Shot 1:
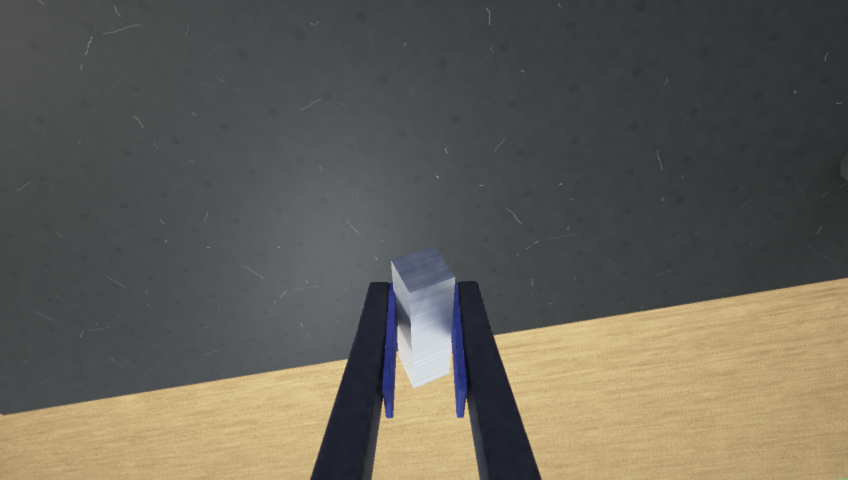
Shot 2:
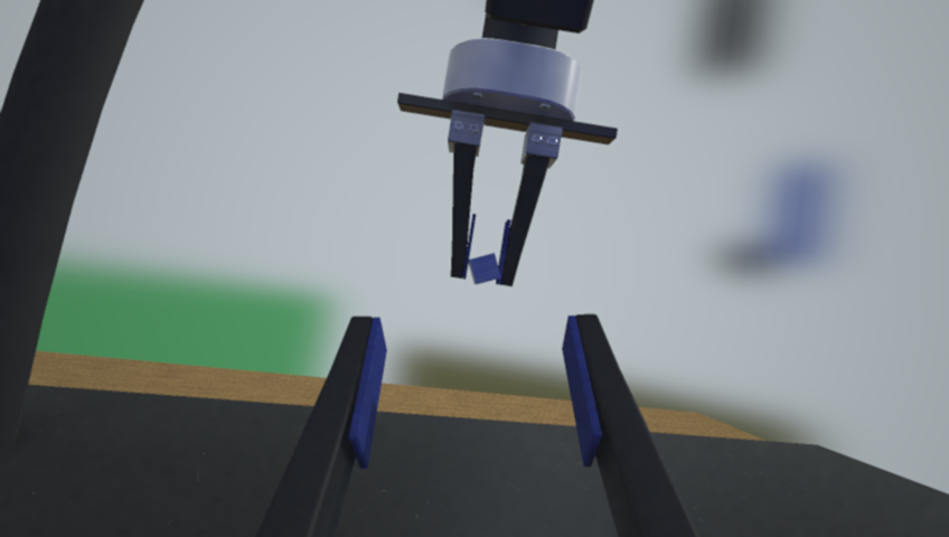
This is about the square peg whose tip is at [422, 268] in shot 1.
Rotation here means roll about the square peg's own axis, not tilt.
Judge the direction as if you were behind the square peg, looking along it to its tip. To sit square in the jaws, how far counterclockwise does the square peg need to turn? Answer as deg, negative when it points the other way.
24
